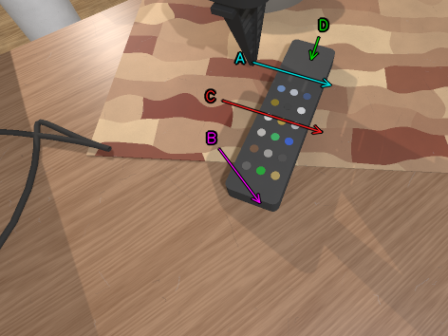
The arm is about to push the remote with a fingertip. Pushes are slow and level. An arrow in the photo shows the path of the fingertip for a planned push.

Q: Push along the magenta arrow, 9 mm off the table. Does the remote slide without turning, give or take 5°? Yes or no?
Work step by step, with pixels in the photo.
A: The push goes from (219, 149) to (259, 202).
In the photo, it goes mostly down.
The center of mass is at (286, 115).
The push's line passes left of the center of mass.
Pushing down, left of the center of mass, turns it counterclockwise.
Answer: No
